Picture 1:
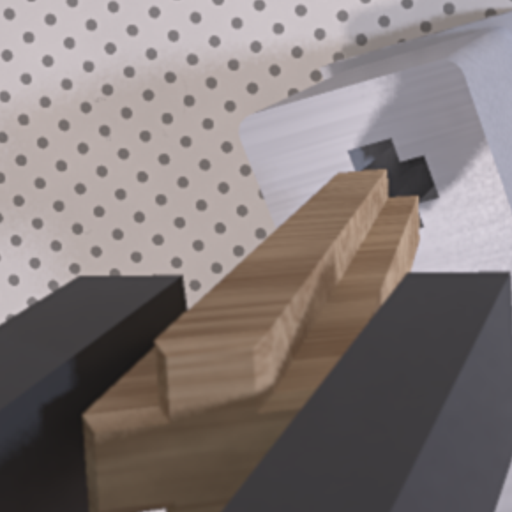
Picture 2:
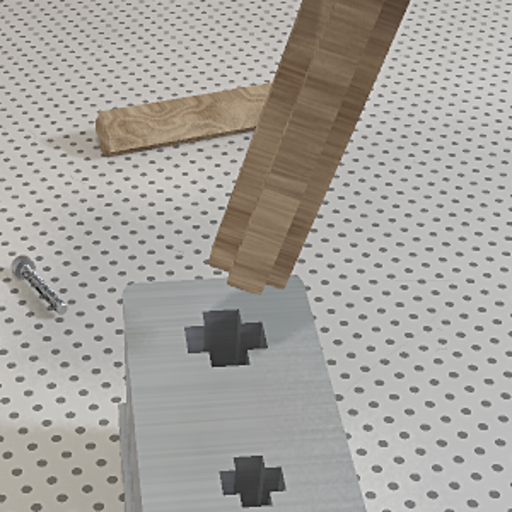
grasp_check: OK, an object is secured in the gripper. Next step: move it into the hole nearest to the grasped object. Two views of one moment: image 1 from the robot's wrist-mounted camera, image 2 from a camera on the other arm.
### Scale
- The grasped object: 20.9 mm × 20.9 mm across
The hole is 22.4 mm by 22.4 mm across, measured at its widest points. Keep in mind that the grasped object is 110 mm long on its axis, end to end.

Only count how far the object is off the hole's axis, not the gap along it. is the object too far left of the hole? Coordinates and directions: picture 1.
no
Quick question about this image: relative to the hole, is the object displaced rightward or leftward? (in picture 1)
It's displaced rightward.
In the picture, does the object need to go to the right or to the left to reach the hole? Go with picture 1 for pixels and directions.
It needs to go to the left.
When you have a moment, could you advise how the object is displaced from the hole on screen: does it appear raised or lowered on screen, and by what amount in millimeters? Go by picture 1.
Raised, 1.1 mm
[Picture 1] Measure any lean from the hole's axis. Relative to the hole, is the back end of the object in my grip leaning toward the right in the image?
Yes
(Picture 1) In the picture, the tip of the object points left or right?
left
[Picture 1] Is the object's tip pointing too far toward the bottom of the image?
Yes
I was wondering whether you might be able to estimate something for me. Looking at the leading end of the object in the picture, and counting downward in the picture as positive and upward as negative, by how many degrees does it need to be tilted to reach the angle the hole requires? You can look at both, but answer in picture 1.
-8°
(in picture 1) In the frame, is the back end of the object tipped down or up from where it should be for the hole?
up
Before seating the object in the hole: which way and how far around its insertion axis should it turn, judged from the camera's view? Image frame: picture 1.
counterclockwise 16°
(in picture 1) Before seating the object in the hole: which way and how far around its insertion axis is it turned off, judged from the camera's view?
clockwise 16°
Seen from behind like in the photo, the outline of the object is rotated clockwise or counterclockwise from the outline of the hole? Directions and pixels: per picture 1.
clockwise
